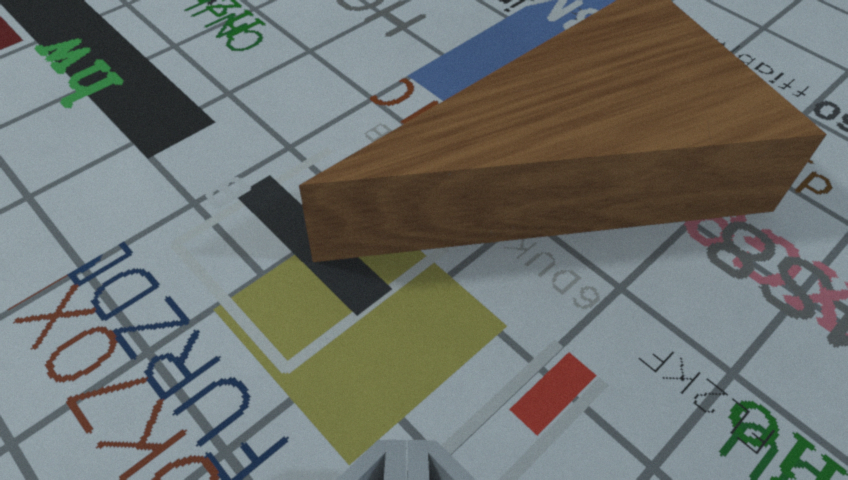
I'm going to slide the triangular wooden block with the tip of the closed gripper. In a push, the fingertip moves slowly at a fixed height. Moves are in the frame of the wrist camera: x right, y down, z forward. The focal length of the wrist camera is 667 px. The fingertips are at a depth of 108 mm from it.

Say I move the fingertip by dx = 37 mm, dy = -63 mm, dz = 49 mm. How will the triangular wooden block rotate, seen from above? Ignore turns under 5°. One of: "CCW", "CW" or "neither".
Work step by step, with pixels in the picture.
The push goes from (406, 467) to (567, 128).
In the picture, it goes mostly up.
The center of mass is at (590, 131). Projected to the push's height, it's at (589, 135).
The push's line passes left of the center of mass.
Pushing up, left of the center of mass, turns it clockwise.
Answer: CW

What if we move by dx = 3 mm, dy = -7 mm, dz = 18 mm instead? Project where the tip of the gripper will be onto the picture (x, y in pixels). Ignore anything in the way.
(425, 398)

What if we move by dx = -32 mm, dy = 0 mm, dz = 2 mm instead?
(211, 463)

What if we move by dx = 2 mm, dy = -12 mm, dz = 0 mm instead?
(420, 395)
